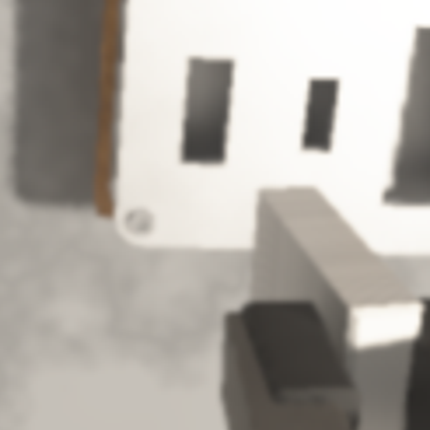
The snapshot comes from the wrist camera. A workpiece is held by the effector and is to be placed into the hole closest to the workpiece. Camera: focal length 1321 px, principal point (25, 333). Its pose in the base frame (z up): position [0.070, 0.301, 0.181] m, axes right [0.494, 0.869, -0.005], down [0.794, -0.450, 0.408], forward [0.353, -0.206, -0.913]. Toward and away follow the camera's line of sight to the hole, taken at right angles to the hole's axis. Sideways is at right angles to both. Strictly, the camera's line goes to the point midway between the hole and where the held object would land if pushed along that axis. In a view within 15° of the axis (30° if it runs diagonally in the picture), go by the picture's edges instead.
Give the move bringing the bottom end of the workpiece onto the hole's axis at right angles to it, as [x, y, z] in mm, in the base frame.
[-0.9, -0.8, 0.0]

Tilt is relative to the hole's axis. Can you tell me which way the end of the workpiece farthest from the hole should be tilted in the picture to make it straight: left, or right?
Left

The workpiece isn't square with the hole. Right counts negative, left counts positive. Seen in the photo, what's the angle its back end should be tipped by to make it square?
5.0°

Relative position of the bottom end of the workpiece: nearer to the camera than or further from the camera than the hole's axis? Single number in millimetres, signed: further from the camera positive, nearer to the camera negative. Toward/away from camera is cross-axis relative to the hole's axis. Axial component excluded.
0.9

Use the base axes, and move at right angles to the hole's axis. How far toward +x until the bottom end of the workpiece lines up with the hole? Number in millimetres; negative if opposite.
-0.9

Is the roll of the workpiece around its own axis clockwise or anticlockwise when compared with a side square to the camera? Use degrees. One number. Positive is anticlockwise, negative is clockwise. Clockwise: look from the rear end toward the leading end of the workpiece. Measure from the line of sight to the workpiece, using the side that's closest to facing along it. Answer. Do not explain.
-35.8

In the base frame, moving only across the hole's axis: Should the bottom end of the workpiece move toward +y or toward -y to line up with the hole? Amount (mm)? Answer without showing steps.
-y, 0.8 mm

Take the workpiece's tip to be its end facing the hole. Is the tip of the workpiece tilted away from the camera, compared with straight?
No

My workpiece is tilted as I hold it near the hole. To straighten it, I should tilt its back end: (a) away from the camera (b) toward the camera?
b

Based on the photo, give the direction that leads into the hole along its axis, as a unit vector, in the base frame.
[0.00, 0.00, -1.00]

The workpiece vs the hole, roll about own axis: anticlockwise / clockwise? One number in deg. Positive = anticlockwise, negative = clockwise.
3.0

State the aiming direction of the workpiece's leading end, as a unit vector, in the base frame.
[-0.12, -0.08, -0.99]
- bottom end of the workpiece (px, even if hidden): (279, 251)
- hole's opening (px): (207, 112)
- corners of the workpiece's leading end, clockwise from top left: (260, 191), (307, 188), (296, 308), (252, 312)
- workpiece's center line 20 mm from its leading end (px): (322, 311)
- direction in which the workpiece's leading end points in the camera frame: [-0.12, -0.46, 0.88]
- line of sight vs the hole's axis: 16.3°

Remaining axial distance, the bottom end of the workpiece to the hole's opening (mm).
Can't tell exactly at this size: about 63 to 92 mm. A closer look would settle it.
